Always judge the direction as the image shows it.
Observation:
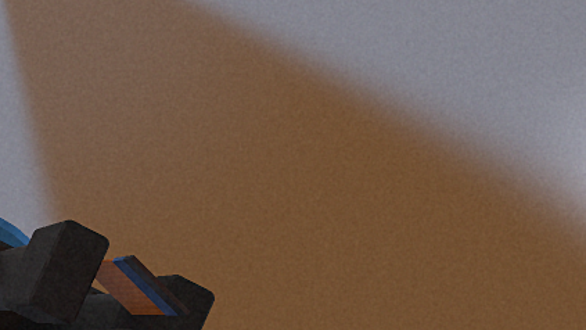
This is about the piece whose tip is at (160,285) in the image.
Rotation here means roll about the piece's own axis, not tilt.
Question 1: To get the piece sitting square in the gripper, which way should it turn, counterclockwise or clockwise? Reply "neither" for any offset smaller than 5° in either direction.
Counterclockwise
